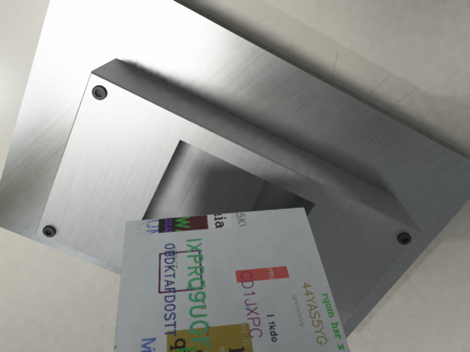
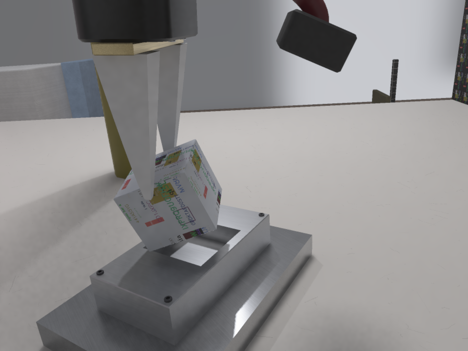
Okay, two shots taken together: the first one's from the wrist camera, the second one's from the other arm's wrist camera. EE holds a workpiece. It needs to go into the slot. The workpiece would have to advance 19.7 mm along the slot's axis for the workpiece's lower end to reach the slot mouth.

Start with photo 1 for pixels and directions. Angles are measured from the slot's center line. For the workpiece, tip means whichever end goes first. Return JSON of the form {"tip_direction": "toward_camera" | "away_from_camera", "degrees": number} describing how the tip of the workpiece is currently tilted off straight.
{"tip_direction": "toward_camera", "degrees": 18.7}

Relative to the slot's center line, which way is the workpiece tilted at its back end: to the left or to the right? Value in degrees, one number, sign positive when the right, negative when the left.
10.1

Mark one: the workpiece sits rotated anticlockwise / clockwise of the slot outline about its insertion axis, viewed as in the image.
anticlockwise

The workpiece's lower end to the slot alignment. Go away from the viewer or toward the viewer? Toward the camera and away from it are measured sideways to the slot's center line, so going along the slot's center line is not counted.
toward

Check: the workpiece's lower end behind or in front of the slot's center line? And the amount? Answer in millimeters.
behind, 2 mm

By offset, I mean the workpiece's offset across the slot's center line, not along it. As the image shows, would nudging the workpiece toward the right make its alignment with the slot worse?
Yes

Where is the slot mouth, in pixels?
(216, 230)

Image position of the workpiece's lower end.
(217, 262)

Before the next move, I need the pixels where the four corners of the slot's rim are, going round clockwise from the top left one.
(179, 139), (315, 203), (246, 304), (125, 254)

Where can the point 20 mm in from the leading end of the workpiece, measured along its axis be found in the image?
(222, 312)

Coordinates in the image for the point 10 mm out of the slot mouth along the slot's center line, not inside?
(214, 243)

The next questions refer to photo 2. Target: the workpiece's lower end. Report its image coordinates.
(188, 219)

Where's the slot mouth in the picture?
(193, 238)

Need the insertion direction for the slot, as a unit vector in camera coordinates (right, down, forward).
[0.06, 0.93, 0.35]

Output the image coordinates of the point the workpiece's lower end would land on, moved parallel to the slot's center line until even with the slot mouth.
(190, 239)

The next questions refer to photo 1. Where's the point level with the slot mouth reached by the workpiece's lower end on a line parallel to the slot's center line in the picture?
(220, 233)

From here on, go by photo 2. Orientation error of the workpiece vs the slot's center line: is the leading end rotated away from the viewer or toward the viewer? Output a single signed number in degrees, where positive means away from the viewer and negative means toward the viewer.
3.5

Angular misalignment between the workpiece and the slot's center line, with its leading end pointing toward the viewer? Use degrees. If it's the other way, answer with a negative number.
-3.5
